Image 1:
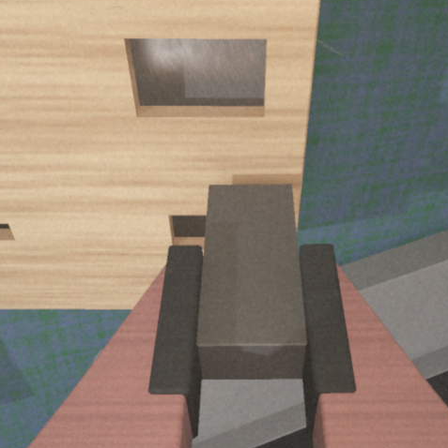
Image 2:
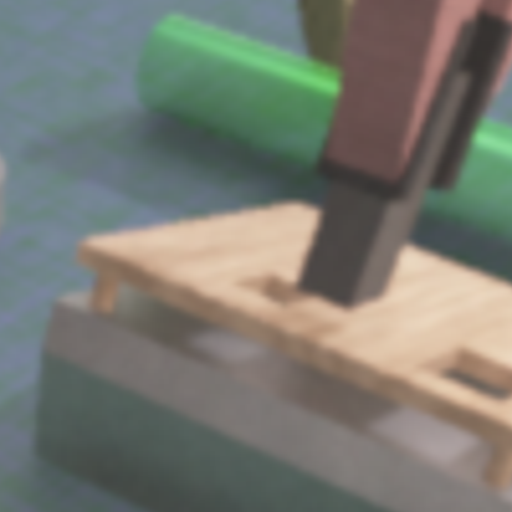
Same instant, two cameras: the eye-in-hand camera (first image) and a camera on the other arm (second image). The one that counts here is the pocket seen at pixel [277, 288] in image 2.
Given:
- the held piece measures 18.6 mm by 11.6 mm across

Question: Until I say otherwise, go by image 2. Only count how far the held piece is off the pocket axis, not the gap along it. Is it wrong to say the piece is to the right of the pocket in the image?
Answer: No
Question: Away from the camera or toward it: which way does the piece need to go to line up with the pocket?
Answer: away
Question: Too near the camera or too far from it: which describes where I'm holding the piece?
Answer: Too near the camera.
